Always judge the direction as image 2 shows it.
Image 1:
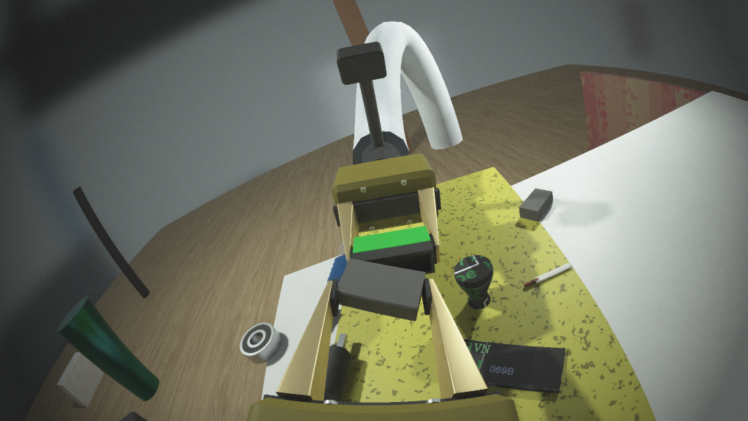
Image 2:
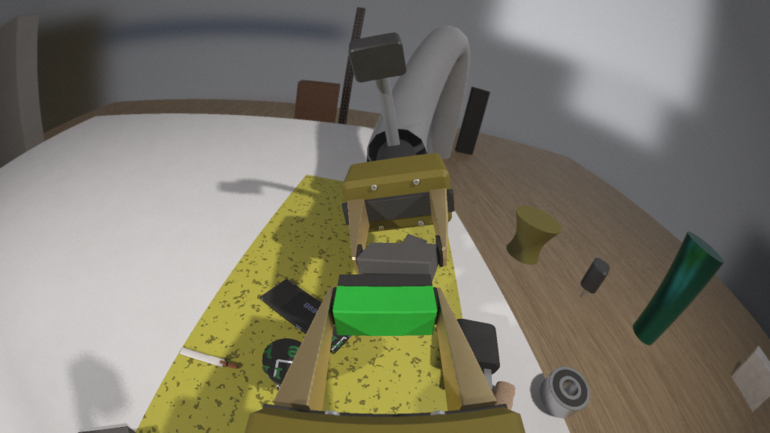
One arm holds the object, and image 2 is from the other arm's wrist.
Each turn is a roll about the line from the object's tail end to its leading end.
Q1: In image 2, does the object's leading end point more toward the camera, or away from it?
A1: Toward

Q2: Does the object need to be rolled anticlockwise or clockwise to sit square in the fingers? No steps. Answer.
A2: Anticlockwise
